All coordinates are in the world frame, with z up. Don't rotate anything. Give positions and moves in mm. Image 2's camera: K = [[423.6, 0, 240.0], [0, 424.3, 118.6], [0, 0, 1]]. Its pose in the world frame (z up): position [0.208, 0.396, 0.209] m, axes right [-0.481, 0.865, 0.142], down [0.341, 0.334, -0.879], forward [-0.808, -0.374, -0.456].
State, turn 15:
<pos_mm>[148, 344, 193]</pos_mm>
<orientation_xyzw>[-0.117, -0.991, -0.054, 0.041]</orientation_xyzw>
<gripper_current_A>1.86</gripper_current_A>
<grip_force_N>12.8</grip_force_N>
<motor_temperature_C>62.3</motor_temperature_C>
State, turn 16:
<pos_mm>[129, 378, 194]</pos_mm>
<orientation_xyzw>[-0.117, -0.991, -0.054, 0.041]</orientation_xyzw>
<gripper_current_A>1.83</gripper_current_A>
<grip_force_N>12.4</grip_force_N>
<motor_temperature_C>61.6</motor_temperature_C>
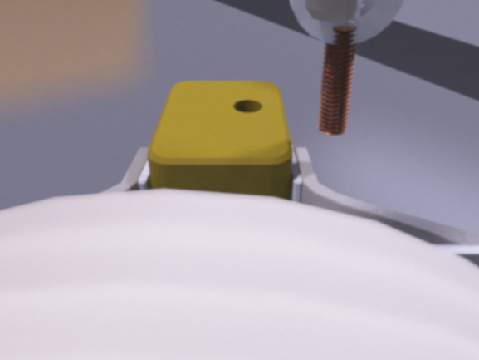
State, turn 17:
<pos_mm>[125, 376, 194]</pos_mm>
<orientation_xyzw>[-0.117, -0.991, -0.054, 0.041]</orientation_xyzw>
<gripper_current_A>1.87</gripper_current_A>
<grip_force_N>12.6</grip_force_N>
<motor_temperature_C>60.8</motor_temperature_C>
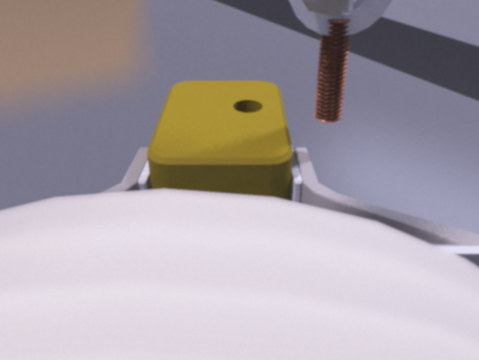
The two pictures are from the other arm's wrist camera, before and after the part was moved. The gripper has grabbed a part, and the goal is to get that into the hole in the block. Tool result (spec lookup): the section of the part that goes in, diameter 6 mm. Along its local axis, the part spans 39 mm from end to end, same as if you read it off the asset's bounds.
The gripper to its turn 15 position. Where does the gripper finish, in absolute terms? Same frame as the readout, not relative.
[148, 344, 193]
